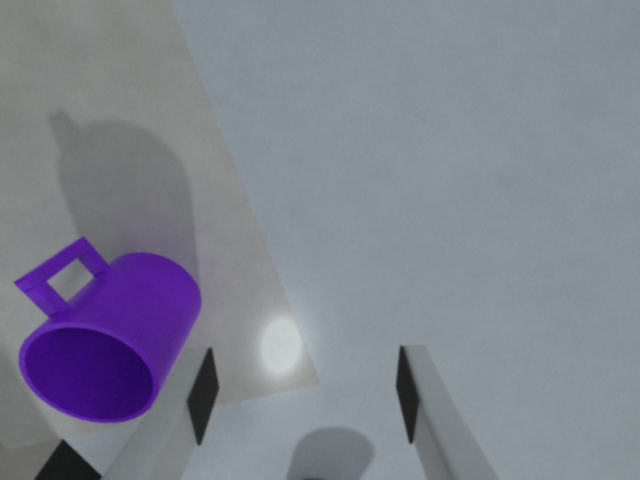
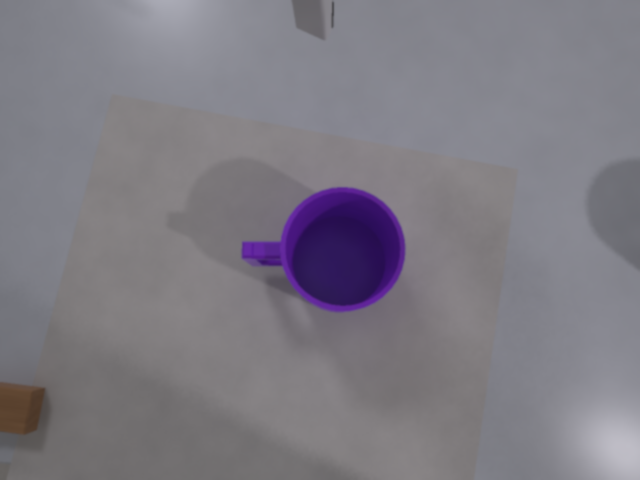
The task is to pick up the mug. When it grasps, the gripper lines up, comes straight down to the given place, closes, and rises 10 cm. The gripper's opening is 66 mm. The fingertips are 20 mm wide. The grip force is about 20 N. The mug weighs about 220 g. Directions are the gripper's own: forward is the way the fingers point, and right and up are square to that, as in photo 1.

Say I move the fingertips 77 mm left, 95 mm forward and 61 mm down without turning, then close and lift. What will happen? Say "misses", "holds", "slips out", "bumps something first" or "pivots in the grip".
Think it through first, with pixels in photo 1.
Open fingertips: [153, 331] and [250, 330]
Their height above the table: 53 mm
Way in: clear.
The fingers overlap it by 33 mm from their tips.
Width at the pads: 5 mm
Once gripped, the pads press on it about 10° from head-on.
Weight: about 220 g
Center of mass: [124, 318], 41 mm horizontally from the middle of where it's gripped
The pads can hold that.
Answer: holds
